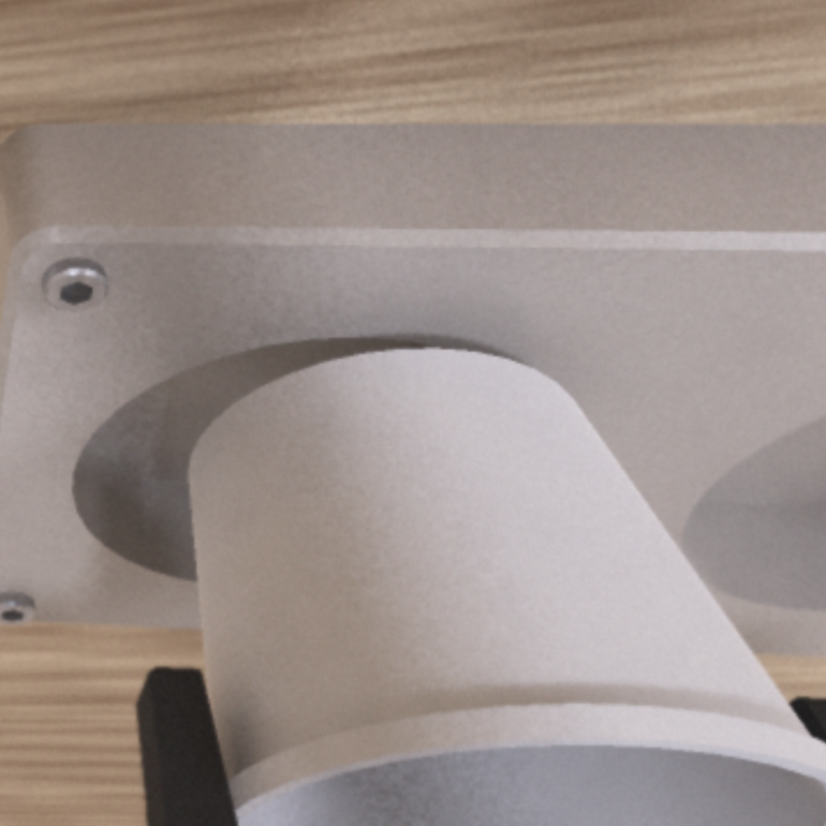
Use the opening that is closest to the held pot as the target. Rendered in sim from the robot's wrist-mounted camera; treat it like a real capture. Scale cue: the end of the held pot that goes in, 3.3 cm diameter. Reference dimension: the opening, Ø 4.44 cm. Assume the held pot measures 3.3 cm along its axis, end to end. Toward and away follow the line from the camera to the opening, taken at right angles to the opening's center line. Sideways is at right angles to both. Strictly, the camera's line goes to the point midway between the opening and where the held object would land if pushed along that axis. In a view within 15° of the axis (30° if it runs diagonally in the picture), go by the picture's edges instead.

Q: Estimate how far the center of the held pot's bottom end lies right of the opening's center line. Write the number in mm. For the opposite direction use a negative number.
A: 7.3

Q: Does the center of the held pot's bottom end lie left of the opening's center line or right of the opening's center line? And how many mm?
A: Right, 7.3 mm

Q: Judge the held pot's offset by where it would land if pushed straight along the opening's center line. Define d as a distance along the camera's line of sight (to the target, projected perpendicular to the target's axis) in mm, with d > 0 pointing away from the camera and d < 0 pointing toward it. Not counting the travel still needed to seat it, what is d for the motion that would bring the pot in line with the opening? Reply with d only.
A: 7.4
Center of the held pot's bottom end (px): x=376, y=463
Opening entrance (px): x=296, y=478
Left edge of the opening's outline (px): x=82, y=521
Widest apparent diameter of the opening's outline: 475 px
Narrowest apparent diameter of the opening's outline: 243 px
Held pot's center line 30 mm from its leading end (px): x=501, y=810
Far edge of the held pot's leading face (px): x=403, y=551
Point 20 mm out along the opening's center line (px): x=358, y=672
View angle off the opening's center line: 58.3 degrees
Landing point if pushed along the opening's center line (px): x=360, y=421
